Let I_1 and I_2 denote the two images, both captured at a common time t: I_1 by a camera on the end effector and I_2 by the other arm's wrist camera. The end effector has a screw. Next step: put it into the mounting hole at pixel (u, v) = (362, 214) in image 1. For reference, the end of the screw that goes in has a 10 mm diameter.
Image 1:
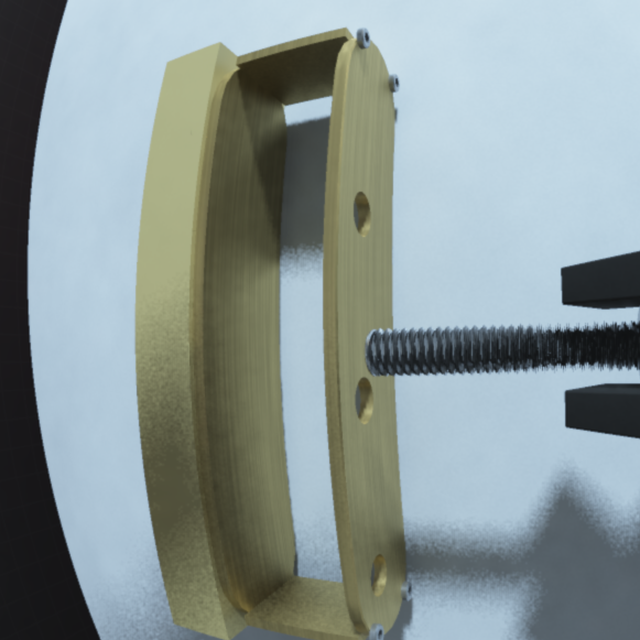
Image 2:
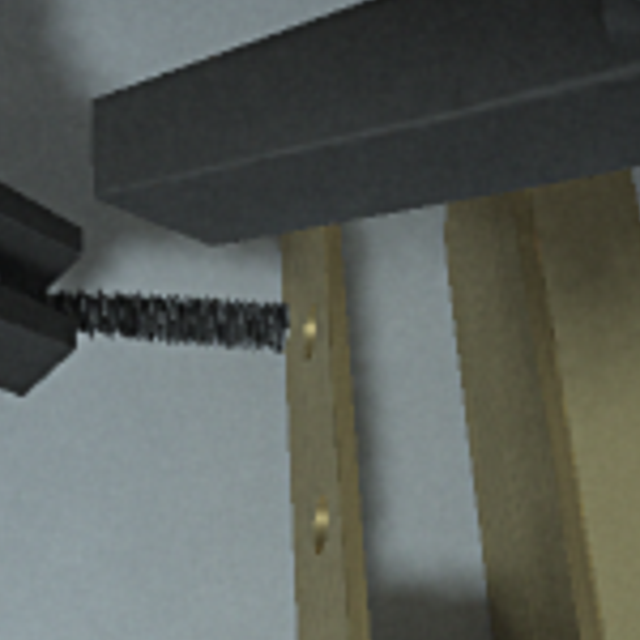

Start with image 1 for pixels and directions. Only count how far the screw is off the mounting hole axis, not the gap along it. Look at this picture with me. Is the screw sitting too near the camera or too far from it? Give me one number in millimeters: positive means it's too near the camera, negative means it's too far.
+19.4 mm

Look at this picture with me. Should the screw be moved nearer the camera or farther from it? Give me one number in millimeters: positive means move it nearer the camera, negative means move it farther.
-19.4 mm

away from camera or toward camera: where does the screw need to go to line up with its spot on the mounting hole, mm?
away from camera, 19.4 mm

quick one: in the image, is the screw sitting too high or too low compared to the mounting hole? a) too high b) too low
b

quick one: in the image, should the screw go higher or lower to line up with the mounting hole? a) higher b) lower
a
